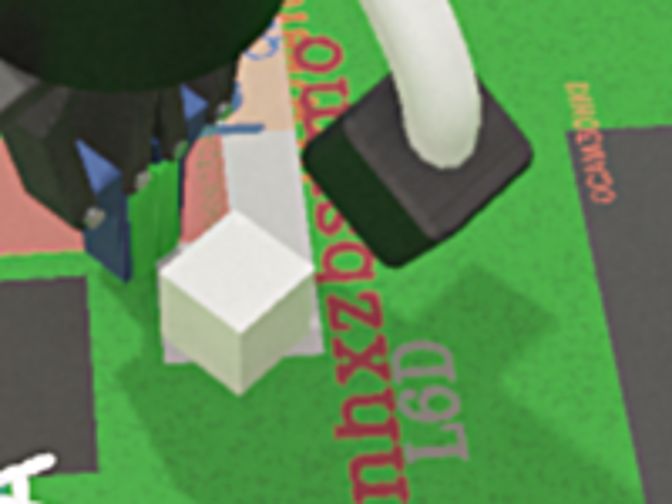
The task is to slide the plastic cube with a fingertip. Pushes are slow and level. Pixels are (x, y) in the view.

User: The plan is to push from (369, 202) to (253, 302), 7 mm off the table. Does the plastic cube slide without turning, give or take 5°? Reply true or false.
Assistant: true
